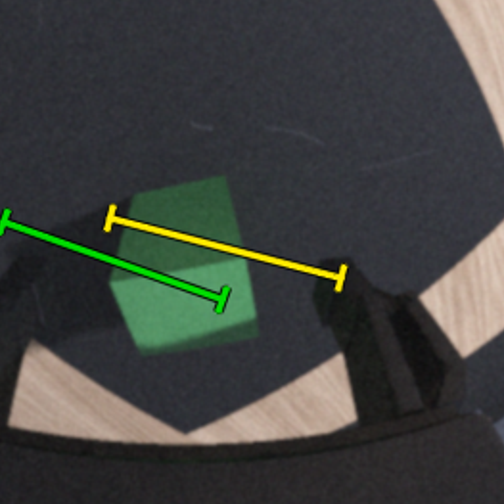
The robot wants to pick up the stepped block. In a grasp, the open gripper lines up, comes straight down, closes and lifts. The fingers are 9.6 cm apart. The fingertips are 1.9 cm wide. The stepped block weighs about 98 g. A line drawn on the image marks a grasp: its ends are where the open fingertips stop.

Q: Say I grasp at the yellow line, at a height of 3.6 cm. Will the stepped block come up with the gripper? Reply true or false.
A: true
